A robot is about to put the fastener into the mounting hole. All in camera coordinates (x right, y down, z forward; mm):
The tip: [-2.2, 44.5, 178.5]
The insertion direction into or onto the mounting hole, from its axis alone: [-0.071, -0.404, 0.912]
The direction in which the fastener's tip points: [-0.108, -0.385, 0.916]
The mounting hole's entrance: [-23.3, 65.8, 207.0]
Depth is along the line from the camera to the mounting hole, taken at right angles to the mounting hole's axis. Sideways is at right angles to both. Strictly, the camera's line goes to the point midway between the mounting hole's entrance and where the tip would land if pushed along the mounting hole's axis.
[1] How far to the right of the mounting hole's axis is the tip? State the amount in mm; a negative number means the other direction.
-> 19.4
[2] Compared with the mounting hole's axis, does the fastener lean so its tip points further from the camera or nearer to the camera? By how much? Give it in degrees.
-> further, 1.1°
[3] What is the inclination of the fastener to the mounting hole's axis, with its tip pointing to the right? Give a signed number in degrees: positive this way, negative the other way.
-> -2.2
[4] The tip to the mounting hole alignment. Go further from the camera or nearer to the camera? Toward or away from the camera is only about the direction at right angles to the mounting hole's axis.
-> further
